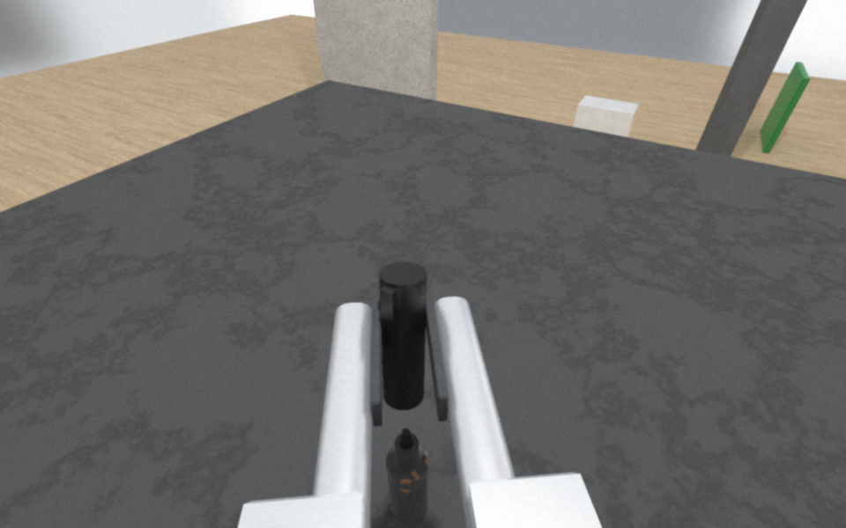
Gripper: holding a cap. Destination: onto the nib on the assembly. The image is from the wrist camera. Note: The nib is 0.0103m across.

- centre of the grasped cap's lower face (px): (403, 395)
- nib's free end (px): (405, 431)
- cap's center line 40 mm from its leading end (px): (403, 298)
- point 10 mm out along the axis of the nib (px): (405, 417)
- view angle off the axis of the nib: 29 degrees
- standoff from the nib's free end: 16.5 mm
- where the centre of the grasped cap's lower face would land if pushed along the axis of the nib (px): (404, 420)
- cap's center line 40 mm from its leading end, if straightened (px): (399, 316)

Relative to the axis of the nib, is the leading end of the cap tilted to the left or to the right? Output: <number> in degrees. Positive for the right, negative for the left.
-2

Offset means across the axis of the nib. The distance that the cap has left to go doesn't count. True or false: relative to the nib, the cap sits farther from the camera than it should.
True

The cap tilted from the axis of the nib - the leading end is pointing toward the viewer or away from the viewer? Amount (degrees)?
toward, 12 degrees

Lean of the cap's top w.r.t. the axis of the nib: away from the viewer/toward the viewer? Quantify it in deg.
away, 12 degrees

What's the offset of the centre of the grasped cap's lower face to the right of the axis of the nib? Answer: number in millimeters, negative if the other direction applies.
-0.2
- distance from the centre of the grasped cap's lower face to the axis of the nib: 4.5 mm
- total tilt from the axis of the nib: 12 degrees
